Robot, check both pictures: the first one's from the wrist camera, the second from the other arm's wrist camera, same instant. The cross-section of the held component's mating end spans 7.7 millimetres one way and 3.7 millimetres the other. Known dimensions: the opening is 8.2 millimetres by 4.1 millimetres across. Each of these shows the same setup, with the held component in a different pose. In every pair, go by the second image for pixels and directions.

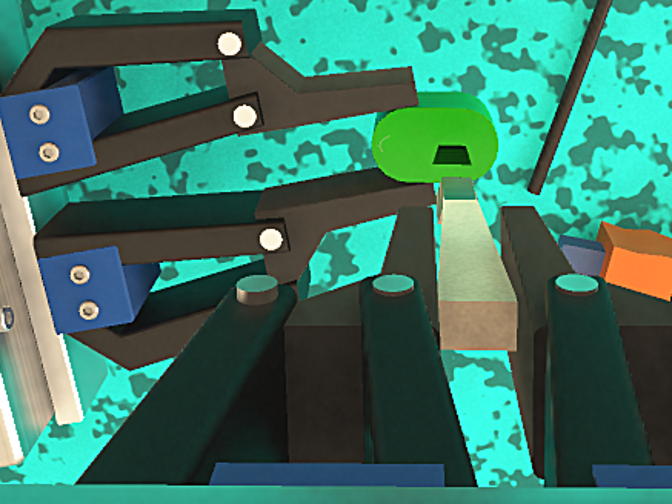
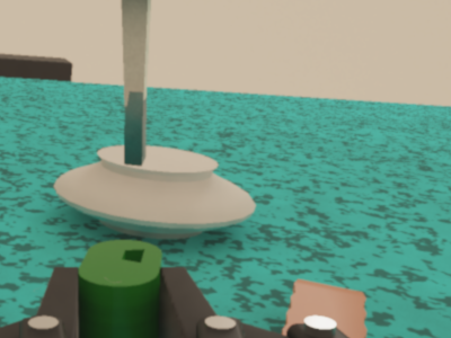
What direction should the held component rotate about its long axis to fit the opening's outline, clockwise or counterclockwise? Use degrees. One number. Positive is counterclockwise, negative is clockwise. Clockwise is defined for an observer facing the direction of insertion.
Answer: 0
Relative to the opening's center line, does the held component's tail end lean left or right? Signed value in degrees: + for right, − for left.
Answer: 0
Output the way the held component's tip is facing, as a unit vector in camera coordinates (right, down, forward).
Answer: [0.01, 0.97, 0.22]

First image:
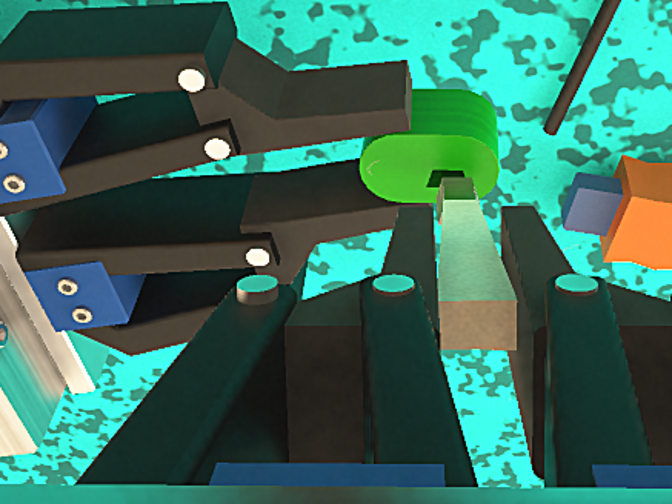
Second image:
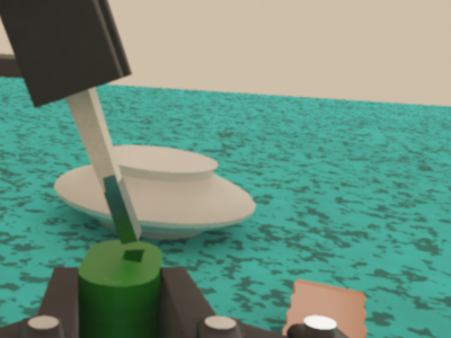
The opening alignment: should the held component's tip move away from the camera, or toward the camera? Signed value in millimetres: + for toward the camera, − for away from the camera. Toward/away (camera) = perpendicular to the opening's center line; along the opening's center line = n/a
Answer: 2
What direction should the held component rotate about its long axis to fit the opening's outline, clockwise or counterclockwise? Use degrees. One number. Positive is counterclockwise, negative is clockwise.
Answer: 0
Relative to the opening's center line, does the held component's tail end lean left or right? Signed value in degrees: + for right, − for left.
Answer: -19
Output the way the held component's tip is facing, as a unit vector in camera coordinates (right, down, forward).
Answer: [0.33, 0.94, 0.10]

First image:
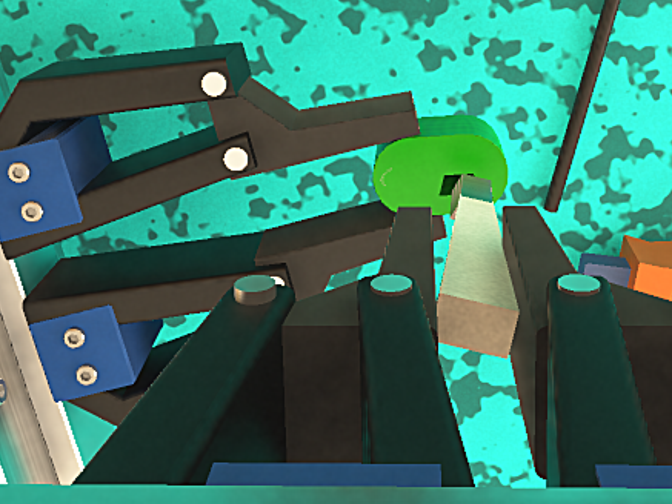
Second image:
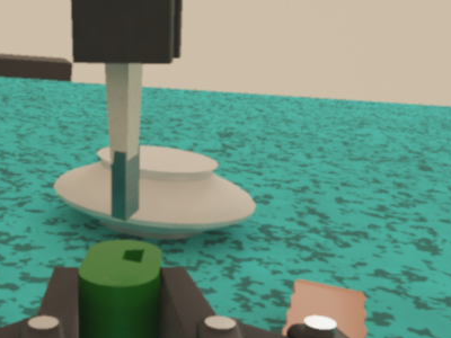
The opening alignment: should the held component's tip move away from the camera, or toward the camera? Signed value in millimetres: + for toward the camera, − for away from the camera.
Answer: 3
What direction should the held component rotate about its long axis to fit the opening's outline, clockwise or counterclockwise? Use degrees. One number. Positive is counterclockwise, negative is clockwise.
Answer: 16
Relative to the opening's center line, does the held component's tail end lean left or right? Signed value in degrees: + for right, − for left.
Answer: 0
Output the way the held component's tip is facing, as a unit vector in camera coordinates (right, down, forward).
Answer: [0.02, 0.96, 0.29]

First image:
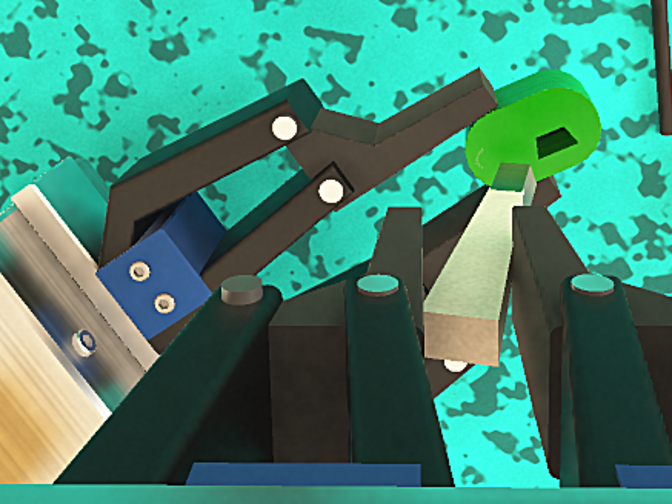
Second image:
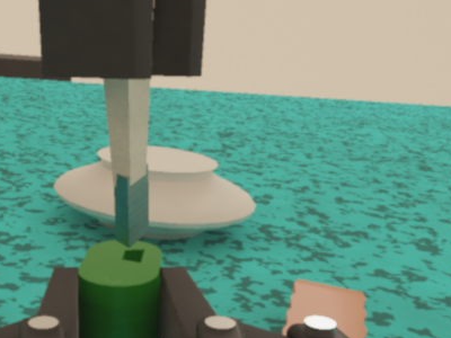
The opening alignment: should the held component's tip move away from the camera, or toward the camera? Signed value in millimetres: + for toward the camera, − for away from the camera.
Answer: -8
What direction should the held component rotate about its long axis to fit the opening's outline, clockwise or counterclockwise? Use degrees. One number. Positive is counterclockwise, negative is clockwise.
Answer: 24
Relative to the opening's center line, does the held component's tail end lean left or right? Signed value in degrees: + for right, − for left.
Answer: -2
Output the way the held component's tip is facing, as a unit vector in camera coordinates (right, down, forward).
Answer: [0.05, 0.91, 0.40]

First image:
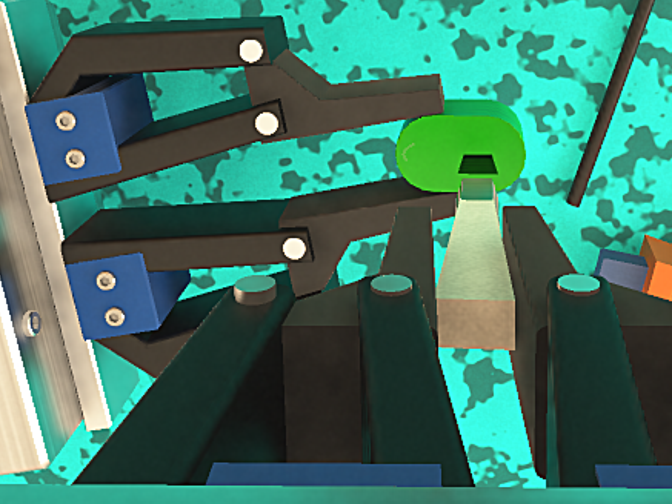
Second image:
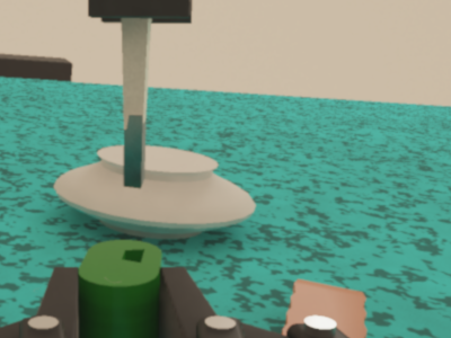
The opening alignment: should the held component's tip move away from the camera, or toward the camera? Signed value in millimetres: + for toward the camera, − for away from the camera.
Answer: 0
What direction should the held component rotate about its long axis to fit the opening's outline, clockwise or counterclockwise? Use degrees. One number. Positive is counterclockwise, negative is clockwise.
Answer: 0
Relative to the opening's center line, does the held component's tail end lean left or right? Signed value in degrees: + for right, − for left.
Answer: 0
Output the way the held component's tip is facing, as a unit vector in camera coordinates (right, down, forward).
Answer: [0.00, 0.97, 0.23]

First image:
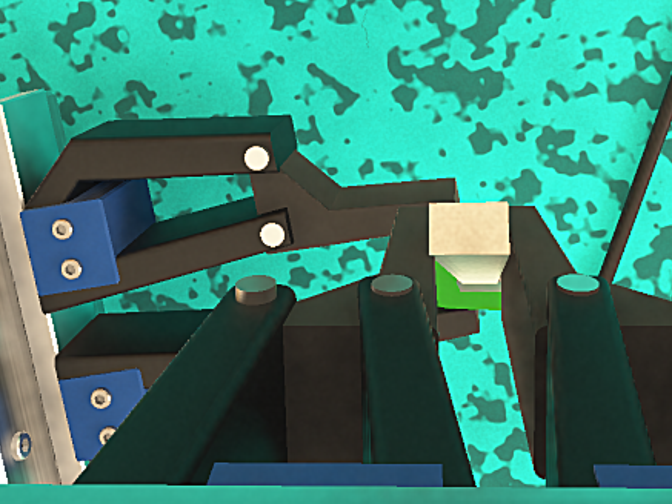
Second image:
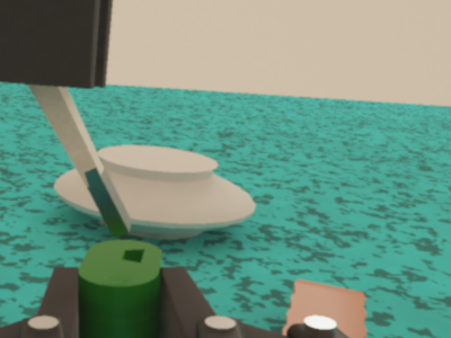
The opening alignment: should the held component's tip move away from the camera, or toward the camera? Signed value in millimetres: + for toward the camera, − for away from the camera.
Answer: -2
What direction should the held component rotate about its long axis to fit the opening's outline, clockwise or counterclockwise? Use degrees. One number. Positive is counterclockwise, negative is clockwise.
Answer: -2
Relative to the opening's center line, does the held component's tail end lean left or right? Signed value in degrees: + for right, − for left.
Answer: -27
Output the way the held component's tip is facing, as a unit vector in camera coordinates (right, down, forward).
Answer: [0.46, 0.88, 0.13]
